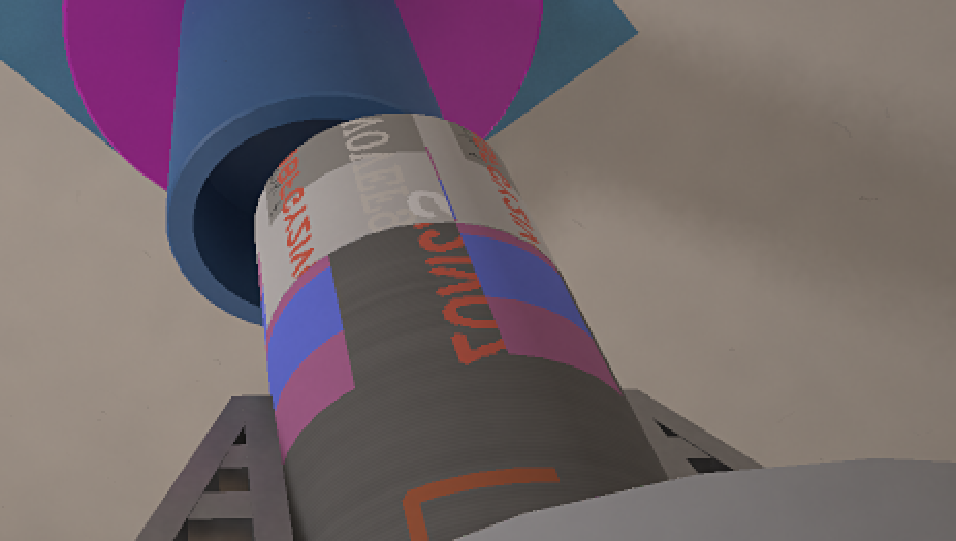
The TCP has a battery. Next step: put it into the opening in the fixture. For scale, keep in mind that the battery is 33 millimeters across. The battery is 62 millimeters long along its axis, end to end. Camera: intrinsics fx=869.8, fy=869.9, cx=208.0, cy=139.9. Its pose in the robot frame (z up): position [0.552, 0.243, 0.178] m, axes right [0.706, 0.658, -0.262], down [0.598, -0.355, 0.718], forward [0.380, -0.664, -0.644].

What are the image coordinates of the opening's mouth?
(317, 225)

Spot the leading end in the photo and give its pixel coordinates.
(382, 220)

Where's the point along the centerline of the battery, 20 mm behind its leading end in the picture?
(416, 336)

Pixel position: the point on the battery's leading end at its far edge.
(398, 310)

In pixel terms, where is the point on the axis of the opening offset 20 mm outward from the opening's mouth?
(334, 332)

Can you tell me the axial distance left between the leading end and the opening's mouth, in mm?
5

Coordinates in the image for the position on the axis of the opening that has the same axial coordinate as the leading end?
(321, 248)

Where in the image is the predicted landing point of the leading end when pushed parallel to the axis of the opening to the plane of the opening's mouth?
(376, 197)

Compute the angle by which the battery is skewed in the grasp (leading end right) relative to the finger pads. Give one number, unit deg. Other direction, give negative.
0

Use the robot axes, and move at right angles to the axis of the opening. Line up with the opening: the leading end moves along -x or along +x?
-x

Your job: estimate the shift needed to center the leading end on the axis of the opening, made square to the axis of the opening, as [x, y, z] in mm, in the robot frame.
[-2.0, -8.1, 3.1]

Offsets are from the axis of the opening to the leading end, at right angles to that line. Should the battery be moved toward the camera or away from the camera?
away from the camera

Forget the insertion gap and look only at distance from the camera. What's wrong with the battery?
Too close to the camera.

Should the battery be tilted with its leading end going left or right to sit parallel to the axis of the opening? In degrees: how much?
1 deg right

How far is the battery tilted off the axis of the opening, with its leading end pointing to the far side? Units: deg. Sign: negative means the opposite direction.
-1

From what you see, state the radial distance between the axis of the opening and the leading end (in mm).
9

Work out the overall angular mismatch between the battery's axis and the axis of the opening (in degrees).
2
